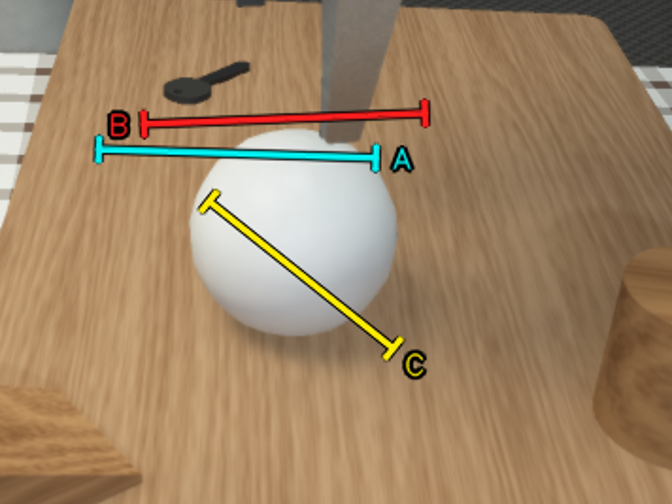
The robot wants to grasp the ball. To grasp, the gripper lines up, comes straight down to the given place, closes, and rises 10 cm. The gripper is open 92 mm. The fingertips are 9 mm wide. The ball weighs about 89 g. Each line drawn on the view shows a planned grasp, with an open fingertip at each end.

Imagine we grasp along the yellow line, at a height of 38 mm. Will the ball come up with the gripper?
No
